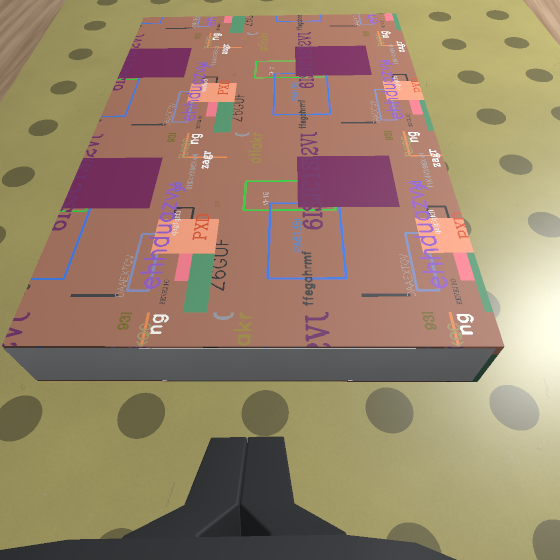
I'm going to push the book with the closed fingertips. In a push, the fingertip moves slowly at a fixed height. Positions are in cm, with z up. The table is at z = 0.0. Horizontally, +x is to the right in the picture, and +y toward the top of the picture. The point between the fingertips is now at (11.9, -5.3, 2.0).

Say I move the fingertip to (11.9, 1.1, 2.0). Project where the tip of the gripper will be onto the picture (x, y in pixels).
(257, 267)

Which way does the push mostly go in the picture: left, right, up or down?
up

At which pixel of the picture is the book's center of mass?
(264, 148)

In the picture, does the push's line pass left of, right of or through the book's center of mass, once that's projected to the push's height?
Through it

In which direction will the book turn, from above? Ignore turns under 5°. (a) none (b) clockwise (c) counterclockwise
a
